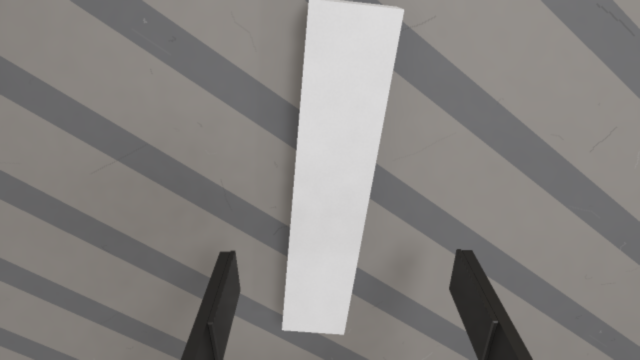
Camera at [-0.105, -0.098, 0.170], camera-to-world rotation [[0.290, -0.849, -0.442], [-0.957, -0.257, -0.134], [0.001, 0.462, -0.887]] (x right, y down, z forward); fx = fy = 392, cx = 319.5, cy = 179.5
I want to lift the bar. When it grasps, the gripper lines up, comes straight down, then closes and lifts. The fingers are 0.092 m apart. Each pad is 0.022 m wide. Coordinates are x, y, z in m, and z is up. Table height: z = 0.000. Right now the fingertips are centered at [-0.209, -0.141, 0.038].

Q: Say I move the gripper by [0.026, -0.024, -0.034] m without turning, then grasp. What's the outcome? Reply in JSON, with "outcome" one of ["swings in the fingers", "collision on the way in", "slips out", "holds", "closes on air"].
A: {"outcome": "collision on the way in"}

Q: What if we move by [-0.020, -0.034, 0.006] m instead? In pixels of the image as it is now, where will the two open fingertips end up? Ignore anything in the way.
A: [302, 328] and [506, 327]

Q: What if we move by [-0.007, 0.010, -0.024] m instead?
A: [225, 244] and [412, 243]

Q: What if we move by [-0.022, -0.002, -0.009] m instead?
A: [236, 293] and [429, 292]

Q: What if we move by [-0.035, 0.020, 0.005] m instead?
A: [178, 325] and [381, 324]

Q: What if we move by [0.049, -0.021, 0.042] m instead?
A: [317, 257] and [638, 256]
